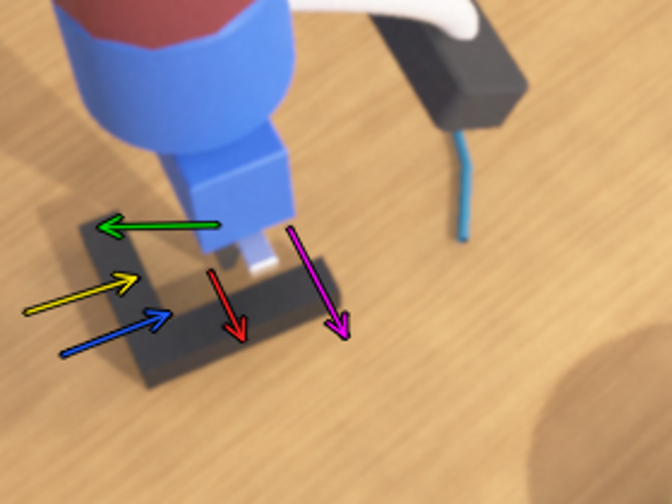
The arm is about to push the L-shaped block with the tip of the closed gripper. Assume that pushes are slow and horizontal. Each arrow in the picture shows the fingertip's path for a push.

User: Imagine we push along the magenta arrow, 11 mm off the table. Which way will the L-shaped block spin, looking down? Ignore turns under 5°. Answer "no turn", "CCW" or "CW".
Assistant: CW
